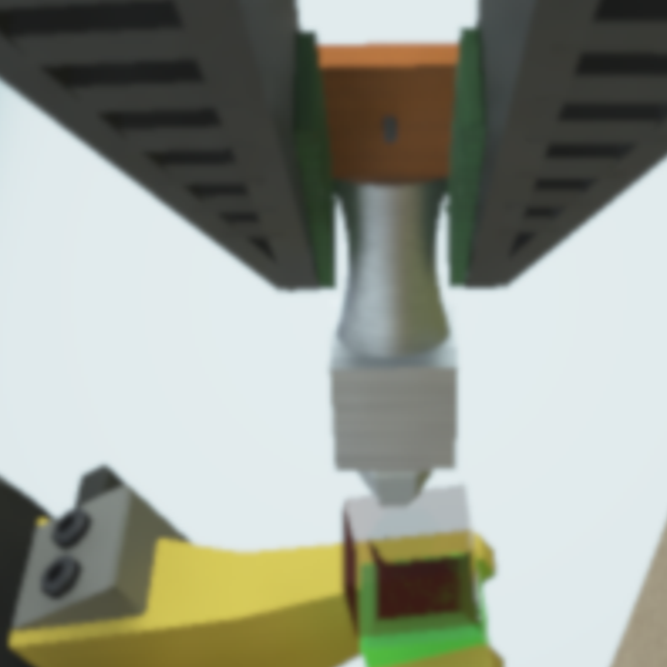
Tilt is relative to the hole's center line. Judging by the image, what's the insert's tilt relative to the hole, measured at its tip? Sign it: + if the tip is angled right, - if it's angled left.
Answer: -8.5°
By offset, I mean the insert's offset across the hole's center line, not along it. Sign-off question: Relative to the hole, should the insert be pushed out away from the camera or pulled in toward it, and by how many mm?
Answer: In toward the camera, 3 mm
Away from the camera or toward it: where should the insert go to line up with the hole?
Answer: Toward it
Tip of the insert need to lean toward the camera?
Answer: No
